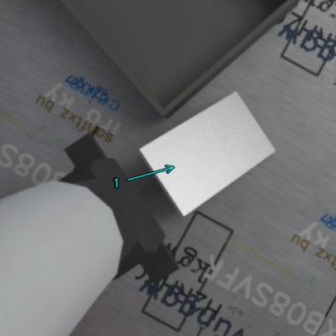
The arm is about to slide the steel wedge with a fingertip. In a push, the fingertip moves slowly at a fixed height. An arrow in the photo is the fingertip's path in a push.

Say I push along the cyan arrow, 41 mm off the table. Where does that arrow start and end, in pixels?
From (127, 179) to (173, 167)

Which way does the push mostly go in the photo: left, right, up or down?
right

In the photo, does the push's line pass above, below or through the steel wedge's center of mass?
Through it

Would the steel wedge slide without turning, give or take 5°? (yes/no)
yes
